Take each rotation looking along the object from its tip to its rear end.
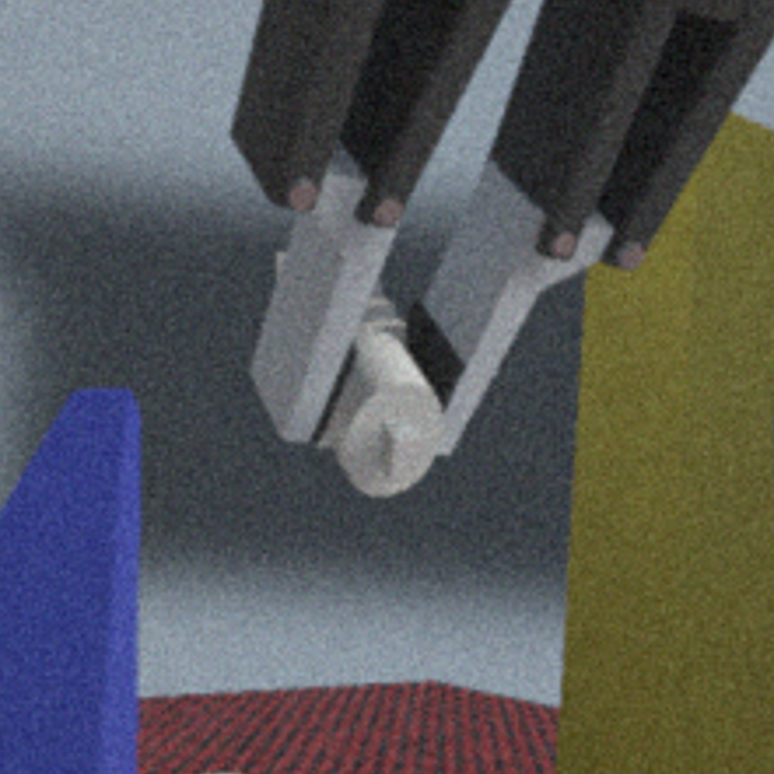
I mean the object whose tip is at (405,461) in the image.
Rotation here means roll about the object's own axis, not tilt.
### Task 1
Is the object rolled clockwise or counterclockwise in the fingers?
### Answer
counterclockwise

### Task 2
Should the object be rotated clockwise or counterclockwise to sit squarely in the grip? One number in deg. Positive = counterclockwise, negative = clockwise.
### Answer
-18
